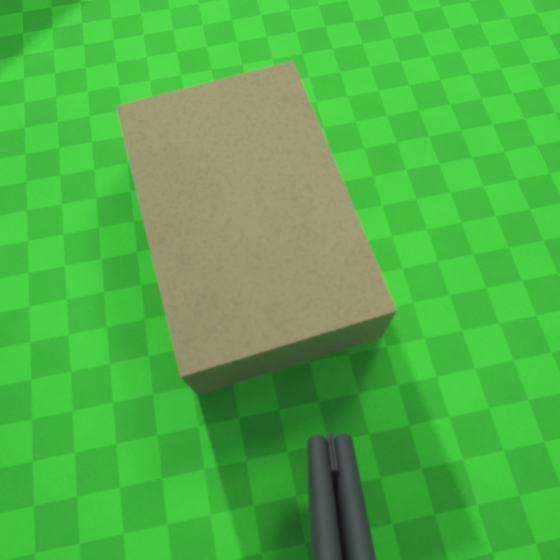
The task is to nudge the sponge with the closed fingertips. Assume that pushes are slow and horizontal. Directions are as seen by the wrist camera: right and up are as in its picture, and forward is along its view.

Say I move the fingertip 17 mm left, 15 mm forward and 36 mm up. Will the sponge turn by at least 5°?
No.

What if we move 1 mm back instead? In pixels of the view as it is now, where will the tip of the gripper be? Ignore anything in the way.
(330, 471)

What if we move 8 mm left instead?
(299, 469)
